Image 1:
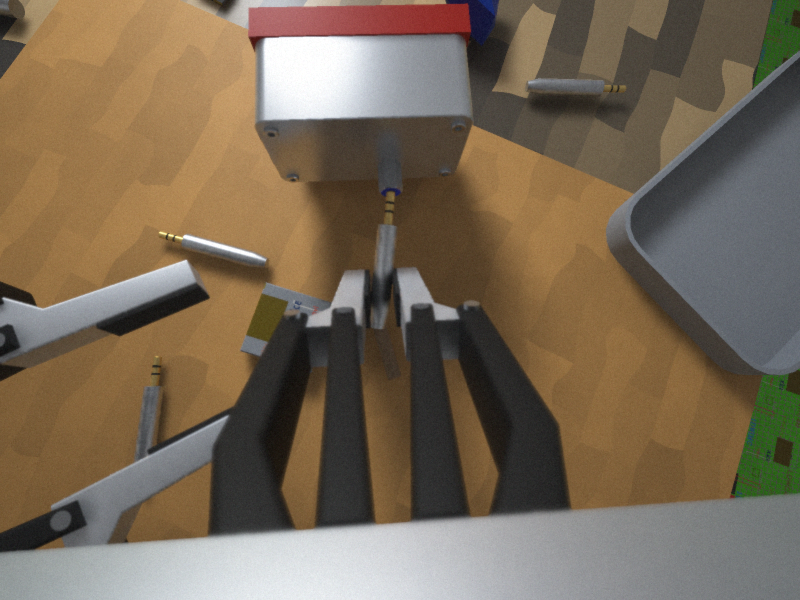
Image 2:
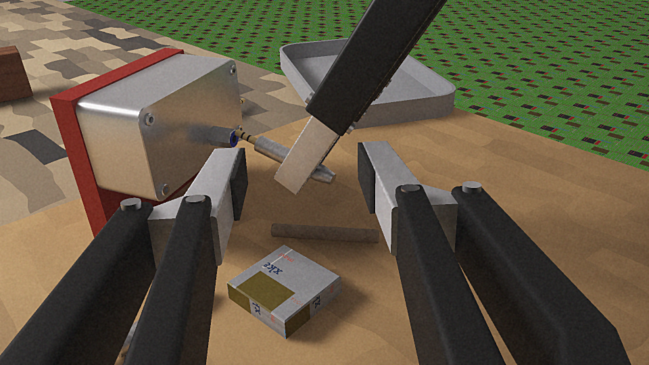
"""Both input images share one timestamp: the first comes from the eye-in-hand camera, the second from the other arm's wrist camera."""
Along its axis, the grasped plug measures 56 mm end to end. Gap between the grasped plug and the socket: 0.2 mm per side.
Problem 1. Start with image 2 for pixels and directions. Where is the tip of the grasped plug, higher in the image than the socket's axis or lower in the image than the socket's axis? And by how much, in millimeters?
3.6 mm higher
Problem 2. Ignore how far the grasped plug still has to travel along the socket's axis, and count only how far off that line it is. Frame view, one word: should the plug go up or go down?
down
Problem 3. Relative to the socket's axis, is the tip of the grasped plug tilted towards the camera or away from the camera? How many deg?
1.4° away
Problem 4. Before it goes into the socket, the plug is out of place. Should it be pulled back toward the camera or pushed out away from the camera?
Pushed out
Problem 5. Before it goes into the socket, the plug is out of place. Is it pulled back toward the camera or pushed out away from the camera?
Pulled back
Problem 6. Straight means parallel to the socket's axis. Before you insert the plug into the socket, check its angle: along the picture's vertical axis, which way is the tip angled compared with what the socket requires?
Up
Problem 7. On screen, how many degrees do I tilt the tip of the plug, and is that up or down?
15.0°, down
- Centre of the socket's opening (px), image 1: (390, 192)
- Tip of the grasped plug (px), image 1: (391, 191)
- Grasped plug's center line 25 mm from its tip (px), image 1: (385, 253)
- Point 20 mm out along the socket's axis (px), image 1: (393, 238)
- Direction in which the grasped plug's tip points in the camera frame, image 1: [0.10, -0.99, -0.03]
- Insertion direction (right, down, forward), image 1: [-0.06, -0.98, 0.18]
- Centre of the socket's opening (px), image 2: (234, 139)
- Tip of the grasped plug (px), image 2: (236, 132)
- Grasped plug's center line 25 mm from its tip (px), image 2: (277, 152)
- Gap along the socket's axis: 1.7 mm
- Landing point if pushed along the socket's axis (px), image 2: (233, 131)
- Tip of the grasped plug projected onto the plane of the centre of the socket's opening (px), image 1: (390, 188)
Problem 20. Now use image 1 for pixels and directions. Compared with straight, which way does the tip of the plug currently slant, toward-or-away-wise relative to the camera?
Toward the camera
